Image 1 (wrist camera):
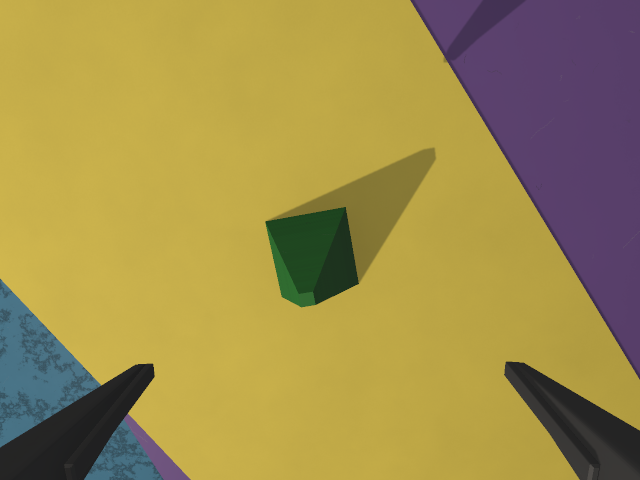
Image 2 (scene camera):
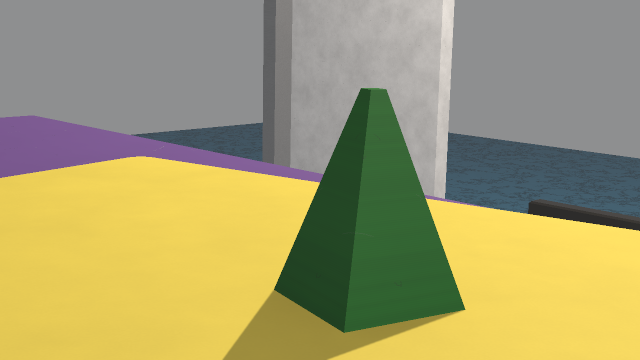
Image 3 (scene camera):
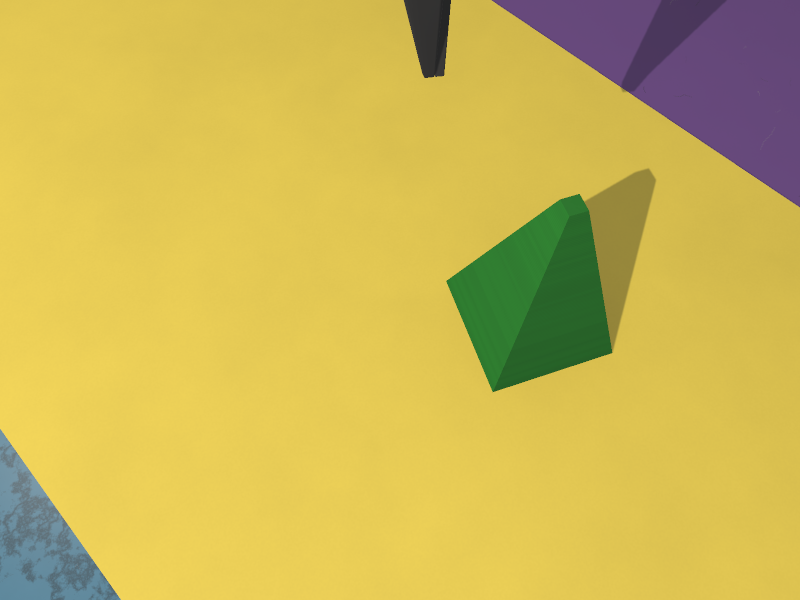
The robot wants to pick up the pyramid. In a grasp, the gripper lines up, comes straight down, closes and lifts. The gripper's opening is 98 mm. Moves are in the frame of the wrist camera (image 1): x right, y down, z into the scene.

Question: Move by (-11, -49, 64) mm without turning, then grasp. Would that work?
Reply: No.

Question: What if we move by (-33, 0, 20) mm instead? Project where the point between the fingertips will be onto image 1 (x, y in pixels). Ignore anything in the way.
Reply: (228, 349)

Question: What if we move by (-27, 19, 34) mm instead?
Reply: (253, 389)

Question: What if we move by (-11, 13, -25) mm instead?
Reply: (280, 465)

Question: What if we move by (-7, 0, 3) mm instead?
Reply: (302, 364)

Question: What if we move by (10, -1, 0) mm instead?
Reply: (363, 366)

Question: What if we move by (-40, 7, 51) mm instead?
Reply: (228, 346)

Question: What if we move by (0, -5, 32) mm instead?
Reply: (326, 325)
